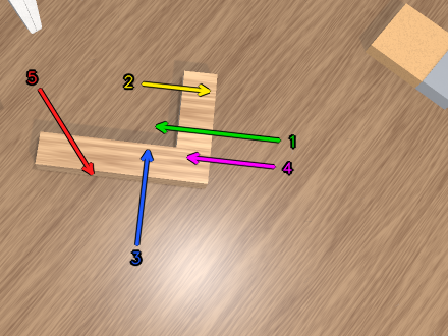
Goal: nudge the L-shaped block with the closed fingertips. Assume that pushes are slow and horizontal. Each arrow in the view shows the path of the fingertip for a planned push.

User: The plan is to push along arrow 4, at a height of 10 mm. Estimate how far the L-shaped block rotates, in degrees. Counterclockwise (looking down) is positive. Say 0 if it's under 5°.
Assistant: 0
